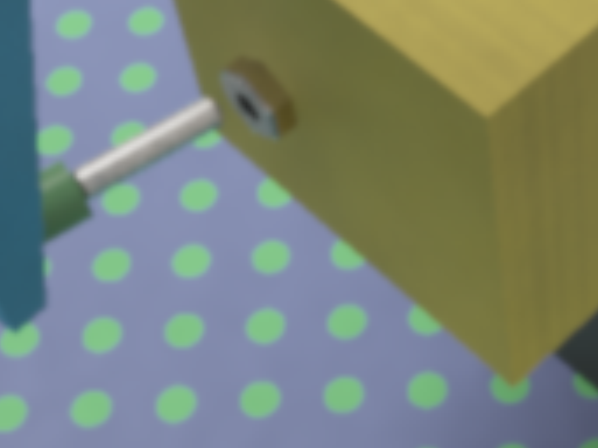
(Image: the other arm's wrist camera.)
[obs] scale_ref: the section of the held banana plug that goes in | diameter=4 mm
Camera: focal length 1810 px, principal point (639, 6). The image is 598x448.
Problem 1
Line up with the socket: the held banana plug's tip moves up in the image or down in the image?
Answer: Down
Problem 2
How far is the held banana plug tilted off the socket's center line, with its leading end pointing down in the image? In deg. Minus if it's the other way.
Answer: +8
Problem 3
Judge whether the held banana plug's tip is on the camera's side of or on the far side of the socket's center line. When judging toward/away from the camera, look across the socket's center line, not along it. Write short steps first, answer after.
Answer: Leading end at (218, 108), socket at (247, 106)
Gap along the axis ≈ 1.6 mm
Pushed straight in, it lands at (229, 100)
Its miss has a component of 11.1 px away from the camera
Scale that way ≈ 2.57 px/mm
Offset = 11.1 / 2.57 = 4.3 mm
=> Far side
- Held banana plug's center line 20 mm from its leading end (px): (60, 197)
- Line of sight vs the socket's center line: 73°
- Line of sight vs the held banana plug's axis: 81°
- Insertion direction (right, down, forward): [0.67, -0.56, 0.48]
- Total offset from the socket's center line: 4.7 mm
